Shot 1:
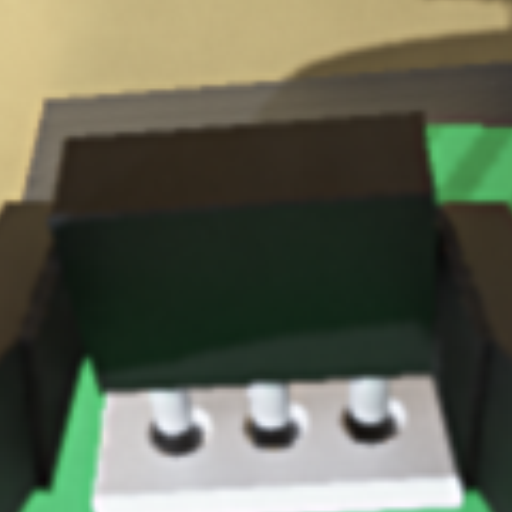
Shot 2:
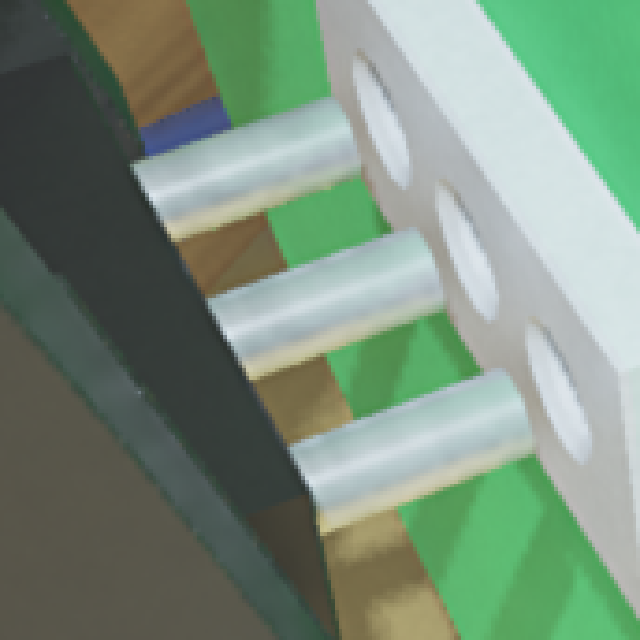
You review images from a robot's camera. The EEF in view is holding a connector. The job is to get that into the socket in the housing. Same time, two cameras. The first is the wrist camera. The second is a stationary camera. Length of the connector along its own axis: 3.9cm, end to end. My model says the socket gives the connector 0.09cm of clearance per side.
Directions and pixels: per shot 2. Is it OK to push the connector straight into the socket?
Yes. It's lined up and straight, so slide it straight in.
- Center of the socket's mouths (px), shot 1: (274, 425)
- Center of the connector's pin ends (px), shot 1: (272, 412)
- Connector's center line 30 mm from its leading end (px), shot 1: (249, 230)
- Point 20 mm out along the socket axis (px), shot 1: (259, 314)
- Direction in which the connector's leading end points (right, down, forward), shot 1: [0.09, 0.70, 0.71]
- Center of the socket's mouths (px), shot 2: (466, 249)
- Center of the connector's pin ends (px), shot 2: (426, 268)
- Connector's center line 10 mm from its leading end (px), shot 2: (247, 333)
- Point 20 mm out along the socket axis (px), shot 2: (106, 382)
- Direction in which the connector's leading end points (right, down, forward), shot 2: [0.89, -0.33, 0.31]
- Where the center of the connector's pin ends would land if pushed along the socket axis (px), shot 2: (467, 253)
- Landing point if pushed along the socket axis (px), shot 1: (274, 424)
